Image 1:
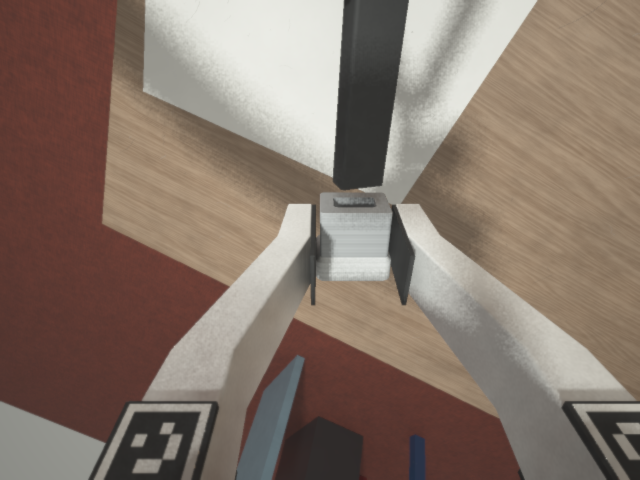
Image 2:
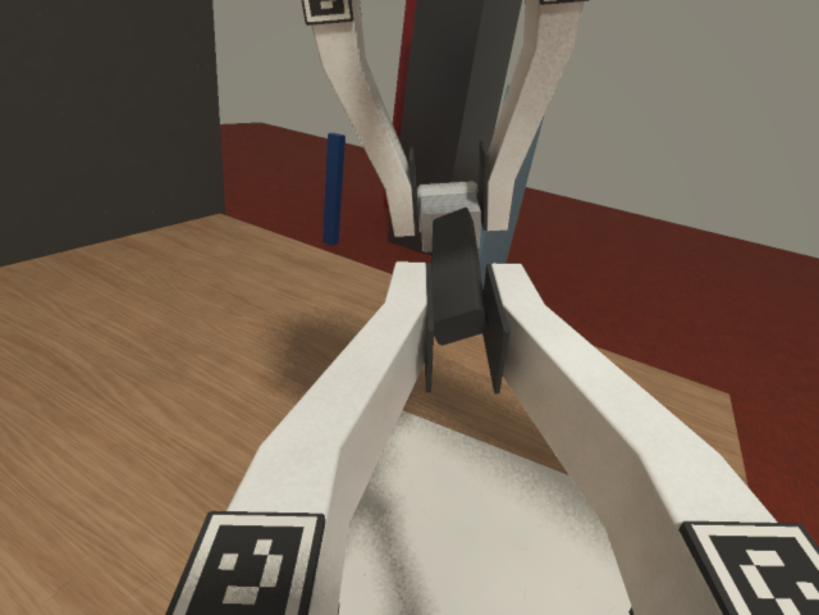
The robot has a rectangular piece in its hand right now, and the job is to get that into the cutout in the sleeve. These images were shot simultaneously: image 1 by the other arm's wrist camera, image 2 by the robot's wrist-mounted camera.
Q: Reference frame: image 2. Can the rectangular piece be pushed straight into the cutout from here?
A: No. Tilt the rectangular piece's back end 2 degrees right and 2 degrees to the far side, pivoting on its tip. Roll it 20 degrees clockwise, as seen from its back end. Shift the rectangular piece 1.6 mm left and 10.7 mm to the far side. Then slide it straight in.

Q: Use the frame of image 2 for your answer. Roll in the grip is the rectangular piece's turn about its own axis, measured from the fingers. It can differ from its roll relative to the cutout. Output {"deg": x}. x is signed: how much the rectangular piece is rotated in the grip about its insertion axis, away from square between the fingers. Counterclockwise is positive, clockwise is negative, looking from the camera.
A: {"deg": 25}

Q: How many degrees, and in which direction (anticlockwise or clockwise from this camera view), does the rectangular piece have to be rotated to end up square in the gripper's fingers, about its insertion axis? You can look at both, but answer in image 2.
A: 25°, clockwise
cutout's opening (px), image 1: (354, 202)
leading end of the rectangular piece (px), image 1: (357, 183)
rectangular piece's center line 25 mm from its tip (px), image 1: (365, 106)
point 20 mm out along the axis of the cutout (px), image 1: (357, 150)
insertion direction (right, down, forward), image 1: [0.00, 0.86, 0.50]
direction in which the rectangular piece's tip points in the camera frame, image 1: [-0.04, 0.85, 0.53]
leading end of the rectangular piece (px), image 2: (453, 222)
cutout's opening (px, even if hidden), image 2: (450, 232)
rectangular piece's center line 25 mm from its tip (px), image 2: (454, 251)
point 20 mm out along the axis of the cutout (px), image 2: (453, 254)
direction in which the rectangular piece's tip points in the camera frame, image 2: [0.06, -0.58, 0.81]
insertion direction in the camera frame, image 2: [0.01, -0.61, 0.80]
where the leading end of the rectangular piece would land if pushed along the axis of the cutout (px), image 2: (451, 209)
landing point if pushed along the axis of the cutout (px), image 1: (355, 214)
